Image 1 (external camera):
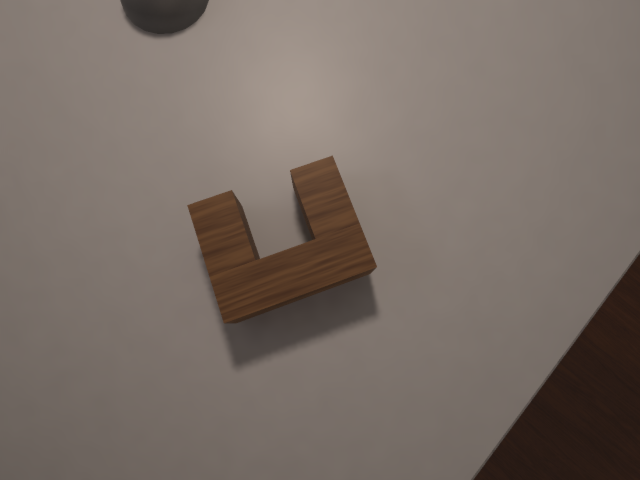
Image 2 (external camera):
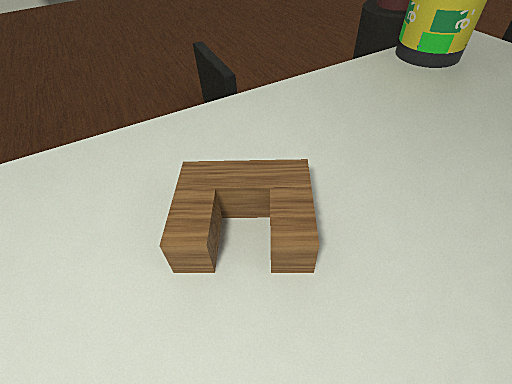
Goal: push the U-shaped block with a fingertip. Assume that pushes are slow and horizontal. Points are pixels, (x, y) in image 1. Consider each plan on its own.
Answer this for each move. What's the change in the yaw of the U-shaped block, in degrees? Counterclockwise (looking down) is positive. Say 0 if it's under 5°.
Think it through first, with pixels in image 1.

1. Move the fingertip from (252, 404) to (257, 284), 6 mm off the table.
Center of mass: (285, 248)
Looking along the push, its line passes 16 mm left of the center of mass.
Pushing on the left turns it clockwise.
Answer: -18

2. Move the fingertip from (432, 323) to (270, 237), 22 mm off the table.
Center of mass: (285, 248)
The line of the push goes through the center of mass.
The fingertip meets that side 42° from head-on, so it slides along it, and the force ends up right of the center of mass.
That turns it counterclockwise.
Answer: 16

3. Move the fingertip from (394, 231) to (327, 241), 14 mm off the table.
Center of mass: (285, 248)
The line of the push goes through the center of mass.
That leaves almost no lever to turn it.
Answer: 0

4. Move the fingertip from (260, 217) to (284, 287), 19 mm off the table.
Center of mass: (285, 248)
Looking along the push, its line passes 7 mm right of the center of mass.
Pushing on the right turns it counterclockwise.
Answer: 16

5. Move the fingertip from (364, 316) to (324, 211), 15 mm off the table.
Center of mass: (285, 248)
Looking along the push, its line passes 26 mm right of the center of mass.
Pushing on the right turns it counterclockwise.
Answer: 40

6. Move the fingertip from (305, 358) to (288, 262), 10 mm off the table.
Center of mass: (285, 248)
The line of the push goes through the center of mass.
That leaves almost no lever to turn it.
Answer: 0
